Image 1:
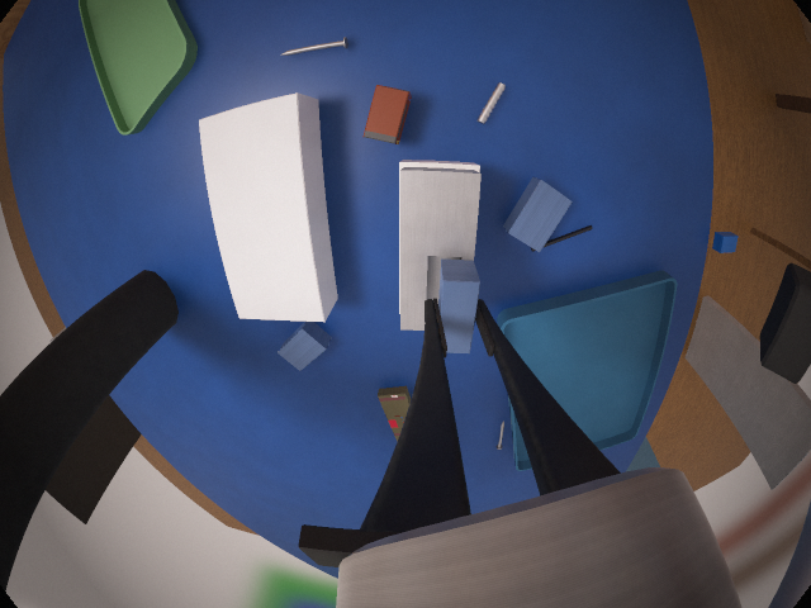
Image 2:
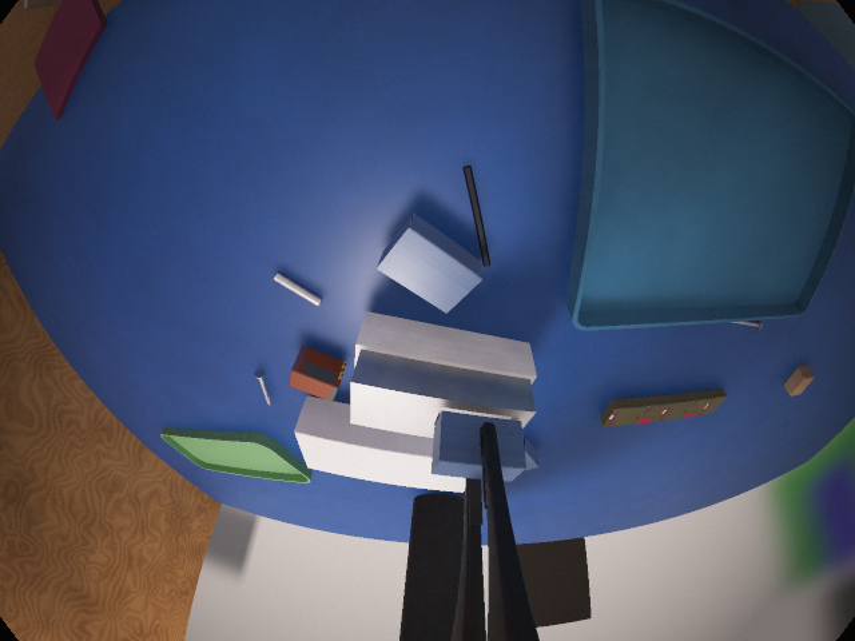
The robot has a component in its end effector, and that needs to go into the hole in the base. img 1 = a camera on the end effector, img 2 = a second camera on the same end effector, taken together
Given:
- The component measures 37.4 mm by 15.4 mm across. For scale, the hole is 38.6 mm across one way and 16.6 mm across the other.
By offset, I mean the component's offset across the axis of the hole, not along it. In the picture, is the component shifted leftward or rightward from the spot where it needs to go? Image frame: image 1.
It's shifted rightward.

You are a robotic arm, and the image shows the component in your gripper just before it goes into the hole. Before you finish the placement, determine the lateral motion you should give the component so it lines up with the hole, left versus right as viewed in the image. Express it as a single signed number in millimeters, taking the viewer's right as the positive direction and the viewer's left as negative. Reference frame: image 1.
-5.9 mm

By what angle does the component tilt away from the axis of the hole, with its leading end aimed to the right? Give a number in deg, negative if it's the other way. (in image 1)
0.0

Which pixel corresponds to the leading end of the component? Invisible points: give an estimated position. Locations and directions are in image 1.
(454, 293)

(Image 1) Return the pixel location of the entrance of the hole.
(442, 291)

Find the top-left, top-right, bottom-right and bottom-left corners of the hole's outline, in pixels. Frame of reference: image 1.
(427, 255), (461, 257), (455, 323), (425, 321)

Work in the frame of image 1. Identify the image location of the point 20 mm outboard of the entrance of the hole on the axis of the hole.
(443, 311)

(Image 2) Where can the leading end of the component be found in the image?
(477, 424)

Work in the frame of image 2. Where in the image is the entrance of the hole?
(476, 422)

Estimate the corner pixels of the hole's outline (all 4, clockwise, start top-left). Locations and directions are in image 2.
(441, 407), (519, 417), (506, 434), (433, 424)

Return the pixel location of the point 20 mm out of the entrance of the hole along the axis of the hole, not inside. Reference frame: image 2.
(476, 459)

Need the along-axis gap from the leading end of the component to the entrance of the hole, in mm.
4.9 mm

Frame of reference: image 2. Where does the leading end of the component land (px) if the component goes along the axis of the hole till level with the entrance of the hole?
(477, 415)

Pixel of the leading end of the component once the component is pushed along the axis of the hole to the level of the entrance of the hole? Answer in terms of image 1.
(453, 289)
